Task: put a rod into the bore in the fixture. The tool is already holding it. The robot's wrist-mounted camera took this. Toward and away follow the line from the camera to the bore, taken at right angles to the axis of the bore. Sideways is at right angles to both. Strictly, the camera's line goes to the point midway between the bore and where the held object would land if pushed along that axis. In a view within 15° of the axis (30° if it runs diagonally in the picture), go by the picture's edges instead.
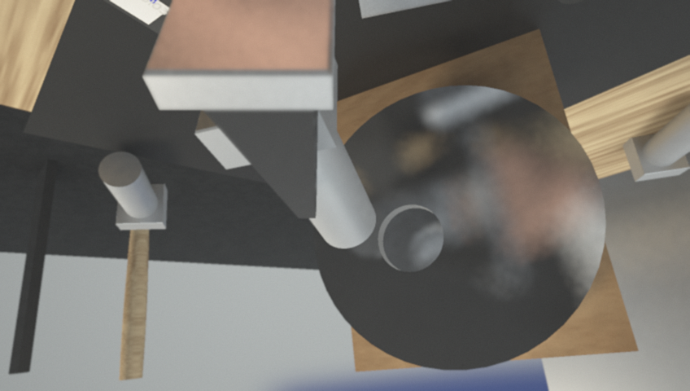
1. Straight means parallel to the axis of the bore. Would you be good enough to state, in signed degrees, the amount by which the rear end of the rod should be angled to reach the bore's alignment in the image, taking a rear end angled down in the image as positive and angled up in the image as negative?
+18°
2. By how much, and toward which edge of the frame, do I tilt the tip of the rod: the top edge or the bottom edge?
18° toward the top edge
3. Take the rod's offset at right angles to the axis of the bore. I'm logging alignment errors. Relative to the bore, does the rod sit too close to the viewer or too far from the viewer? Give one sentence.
It sits too far from the viewer.
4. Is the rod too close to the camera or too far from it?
Too far
